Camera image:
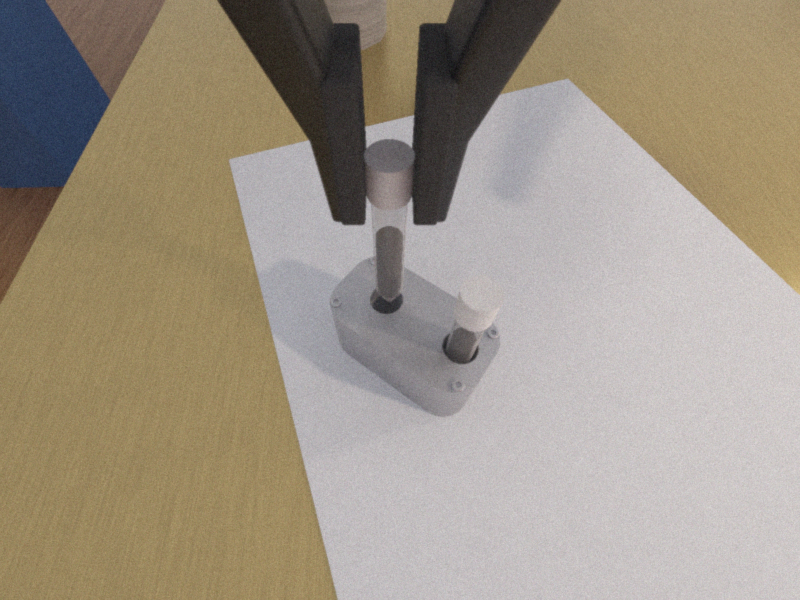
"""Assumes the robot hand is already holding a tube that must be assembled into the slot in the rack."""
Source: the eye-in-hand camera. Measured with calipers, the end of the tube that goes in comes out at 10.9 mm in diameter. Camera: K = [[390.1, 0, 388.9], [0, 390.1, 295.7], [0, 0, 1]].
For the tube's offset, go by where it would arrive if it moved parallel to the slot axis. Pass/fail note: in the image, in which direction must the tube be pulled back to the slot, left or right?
Left

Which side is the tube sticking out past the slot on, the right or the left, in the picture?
right

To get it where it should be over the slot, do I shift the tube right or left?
left
